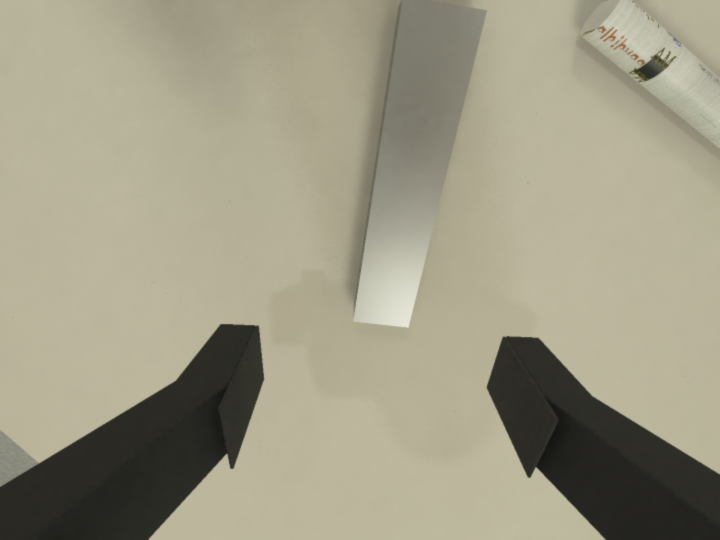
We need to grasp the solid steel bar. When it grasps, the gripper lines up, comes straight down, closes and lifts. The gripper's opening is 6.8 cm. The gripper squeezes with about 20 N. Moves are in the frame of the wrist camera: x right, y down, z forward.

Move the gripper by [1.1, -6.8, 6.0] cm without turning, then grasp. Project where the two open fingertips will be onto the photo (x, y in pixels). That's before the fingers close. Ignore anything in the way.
[323, 177] and [465, 185]

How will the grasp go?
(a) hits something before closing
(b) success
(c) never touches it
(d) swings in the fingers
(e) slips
b

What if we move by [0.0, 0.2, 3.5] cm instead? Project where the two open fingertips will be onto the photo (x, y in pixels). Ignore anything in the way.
[288, 336] and [458, 343]

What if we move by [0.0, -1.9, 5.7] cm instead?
[298, 280] and [444, 287]

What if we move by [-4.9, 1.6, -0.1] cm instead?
[89, 409] and [326, 418]

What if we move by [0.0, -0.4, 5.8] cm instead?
[299, 313] and [443, 319]
